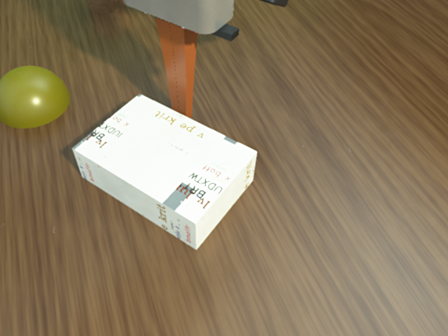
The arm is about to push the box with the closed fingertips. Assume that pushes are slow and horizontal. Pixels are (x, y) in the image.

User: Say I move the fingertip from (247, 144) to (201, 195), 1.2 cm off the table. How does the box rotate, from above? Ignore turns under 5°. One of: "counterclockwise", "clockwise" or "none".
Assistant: clockwise
